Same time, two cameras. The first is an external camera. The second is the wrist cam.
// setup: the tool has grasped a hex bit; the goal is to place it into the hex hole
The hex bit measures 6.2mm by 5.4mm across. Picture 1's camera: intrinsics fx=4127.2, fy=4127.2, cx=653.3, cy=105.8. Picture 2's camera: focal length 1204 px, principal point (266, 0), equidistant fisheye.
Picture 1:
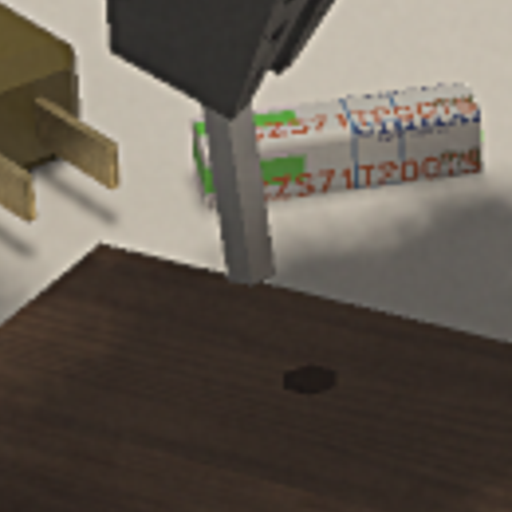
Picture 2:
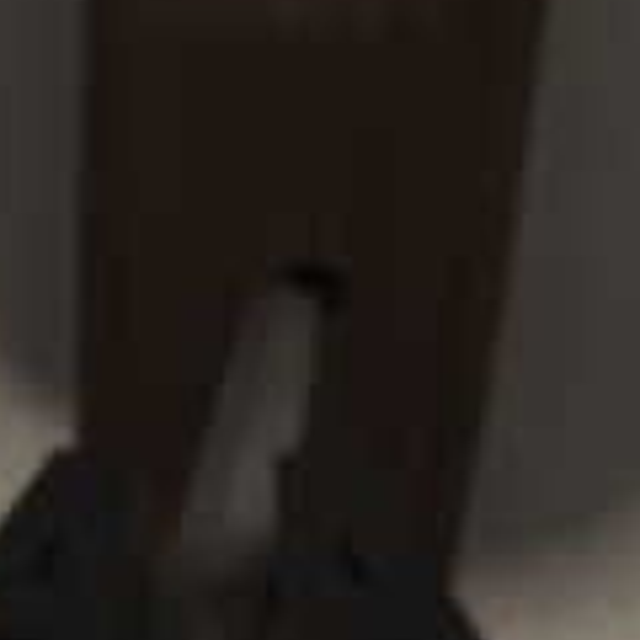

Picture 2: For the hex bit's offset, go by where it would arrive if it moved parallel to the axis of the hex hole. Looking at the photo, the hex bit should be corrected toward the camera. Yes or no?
No

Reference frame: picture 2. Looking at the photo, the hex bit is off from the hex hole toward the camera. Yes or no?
Yes

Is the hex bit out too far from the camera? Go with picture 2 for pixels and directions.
No

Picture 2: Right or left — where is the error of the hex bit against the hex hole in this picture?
Left

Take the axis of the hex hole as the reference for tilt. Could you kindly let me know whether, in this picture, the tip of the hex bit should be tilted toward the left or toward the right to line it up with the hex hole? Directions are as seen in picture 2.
The tip should be tilted toward the left.

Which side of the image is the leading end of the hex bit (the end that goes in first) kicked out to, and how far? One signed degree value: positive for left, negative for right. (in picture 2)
-6°

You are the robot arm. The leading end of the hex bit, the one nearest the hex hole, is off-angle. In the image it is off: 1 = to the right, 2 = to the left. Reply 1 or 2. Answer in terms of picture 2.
1
